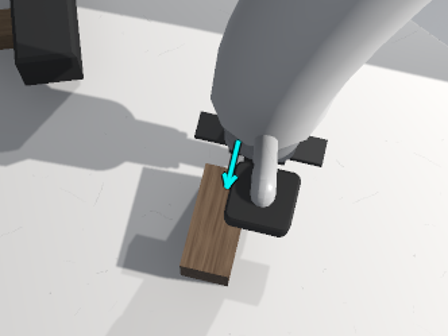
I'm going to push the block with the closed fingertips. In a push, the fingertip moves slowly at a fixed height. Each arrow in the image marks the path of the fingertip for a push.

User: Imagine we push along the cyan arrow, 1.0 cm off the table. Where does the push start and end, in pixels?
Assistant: From (238, 142) to (227, 186)

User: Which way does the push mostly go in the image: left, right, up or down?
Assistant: down

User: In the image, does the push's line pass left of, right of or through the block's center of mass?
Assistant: Through it

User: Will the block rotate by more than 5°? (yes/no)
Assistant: no
